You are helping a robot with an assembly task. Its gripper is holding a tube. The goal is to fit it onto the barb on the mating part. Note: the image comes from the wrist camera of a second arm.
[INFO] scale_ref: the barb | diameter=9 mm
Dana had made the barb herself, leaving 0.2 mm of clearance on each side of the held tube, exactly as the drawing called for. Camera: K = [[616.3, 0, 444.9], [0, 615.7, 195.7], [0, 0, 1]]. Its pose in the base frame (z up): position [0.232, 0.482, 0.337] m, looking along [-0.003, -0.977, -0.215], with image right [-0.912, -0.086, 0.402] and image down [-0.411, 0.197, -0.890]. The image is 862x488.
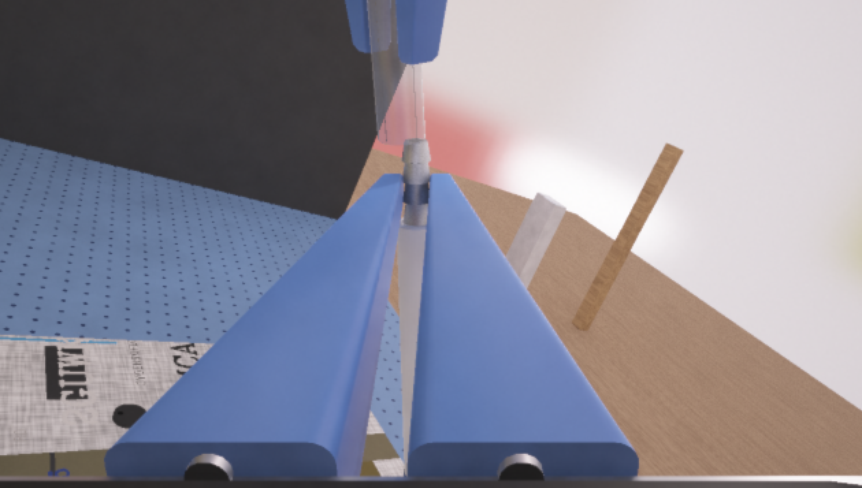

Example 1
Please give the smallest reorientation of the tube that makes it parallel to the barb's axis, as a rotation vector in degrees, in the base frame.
[5, -1, -2]

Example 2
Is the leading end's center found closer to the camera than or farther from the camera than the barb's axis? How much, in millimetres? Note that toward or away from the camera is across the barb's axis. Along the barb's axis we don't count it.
Closer, 1.1 mm

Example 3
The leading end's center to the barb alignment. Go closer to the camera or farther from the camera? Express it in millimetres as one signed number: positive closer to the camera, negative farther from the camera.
-1.1

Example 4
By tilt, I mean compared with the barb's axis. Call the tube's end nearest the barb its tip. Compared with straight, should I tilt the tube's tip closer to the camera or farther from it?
Closer to the camera.

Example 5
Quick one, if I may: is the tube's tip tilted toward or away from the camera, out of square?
Away

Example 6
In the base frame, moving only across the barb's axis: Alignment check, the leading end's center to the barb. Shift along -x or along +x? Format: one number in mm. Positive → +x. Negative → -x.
-3.6

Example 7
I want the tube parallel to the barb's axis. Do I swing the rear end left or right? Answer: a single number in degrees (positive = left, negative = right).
-2

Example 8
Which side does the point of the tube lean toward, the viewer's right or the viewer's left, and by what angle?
The viewer's right, 2°

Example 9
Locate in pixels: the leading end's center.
(401, 139)

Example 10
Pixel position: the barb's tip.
(415, 140)

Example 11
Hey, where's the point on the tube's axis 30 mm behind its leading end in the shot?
(395, 36)

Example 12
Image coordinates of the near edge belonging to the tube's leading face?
(401, 145)

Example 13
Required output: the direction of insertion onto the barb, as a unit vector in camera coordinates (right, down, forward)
[0.01, 0.96, 0.28]

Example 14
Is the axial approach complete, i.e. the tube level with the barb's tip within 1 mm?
Yes

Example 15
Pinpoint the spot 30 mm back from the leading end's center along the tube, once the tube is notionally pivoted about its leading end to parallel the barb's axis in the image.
(398, 35)

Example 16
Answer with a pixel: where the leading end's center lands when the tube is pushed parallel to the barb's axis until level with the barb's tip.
(401, 141)
